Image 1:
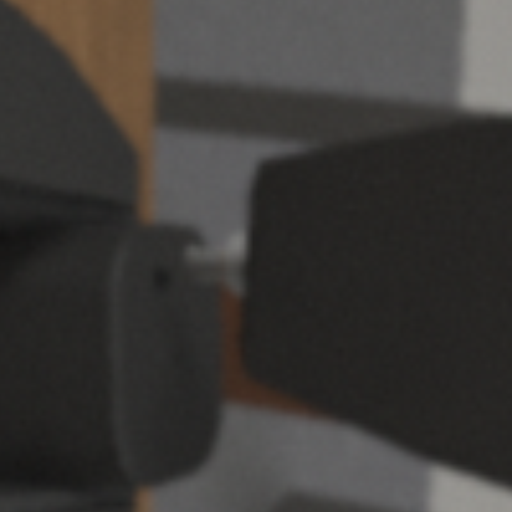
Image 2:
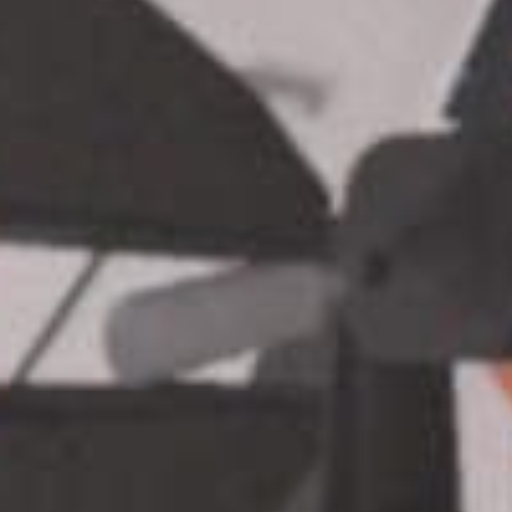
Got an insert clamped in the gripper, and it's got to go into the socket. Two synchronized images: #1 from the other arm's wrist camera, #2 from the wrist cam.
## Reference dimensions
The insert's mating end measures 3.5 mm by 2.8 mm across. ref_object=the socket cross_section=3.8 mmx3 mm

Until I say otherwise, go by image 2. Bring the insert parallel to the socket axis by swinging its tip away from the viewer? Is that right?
no
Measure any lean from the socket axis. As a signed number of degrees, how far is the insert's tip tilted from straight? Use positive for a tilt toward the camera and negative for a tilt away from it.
-6°
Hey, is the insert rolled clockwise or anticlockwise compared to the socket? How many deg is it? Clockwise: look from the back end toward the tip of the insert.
Hard to tell from this view: somewhere between 22 deg clockwise and 13 deg anticlockwise. A closer look or another angle would help.
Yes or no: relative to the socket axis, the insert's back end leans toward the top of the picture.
no
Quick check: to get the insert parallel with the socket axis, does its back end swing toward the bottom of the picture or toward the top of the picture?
up
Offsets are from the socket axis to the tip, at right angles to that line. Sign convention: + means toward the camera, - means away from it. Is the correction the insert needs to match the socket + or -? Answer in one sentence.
The correction is +.
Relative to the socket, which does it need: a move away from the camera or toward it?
toward
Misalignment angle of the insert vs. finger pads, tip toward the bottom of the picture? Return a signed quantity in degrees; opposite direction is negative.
-12
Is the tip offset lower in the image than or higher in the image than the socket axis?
lower
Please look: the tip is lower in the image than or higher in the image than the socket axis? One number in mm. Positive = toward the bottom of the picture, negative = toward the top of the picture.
+1.9
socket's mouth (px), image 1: (162, 282)
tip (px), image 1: (196, 259)
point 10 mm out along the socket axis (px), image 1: (268, 279)
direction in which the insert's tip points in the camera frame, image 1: [-0.75, -0.11, 0.65]
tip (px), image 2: (332, 284)
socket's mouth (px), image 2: (374, 268)
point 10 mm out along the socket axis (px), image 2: (309, 262)
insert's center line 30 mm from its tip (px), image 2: (133, 342)
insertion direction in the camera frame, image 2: [0.69, 0.03, 0.73]
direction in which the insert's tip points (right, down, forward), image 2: [0.61, -0.18, 0.77]
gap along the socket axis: 4.1 mm
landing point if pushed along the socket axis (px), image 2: (359, 286)
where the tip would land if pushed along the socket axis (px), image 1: (152, 260)
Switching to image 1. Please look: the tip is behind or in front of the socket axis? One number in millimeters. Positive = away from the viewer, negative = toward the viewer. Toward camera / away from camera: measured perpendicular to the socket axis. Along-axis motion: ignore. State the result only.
-1.9
